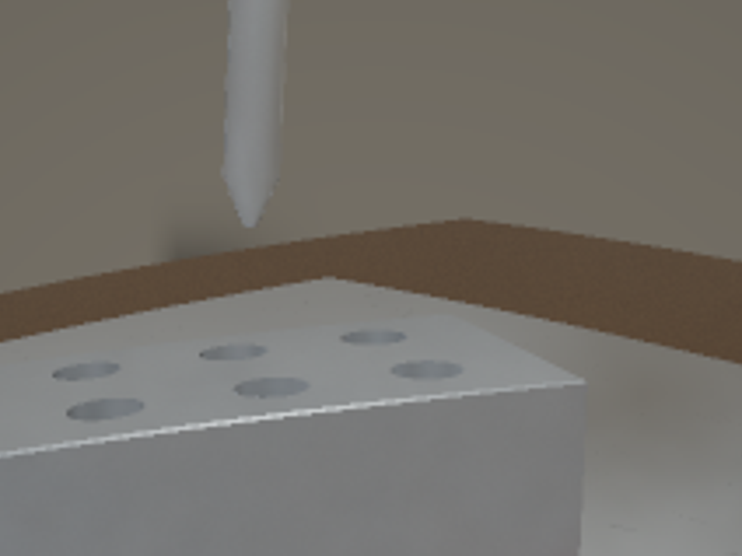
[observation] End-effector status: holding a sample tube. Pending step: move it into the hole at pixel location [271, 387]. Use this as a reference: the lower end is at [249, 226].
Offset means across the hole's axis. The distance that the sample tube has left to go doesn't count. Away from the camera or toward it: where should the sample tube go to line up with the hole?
Toward it
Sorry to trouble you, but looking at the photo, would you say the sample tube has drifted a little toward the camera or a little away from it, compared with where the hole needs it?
away
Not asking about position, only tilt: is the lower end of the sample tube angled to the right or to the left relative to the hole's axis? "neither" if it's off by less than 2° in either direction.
left
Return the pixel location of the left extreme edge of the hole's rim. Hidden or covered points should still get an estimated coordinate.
[232, 389]
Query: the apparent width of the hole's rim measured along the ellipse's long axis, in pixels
77 px
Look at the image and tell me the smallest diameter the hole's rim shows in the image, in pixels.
20 px
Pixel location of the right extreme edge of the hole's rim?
[309, 385]
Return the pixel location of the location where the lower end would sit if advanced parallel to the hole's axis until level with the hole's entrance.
[255, 342]
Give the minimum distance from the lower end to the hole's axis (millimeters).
29.8 mm
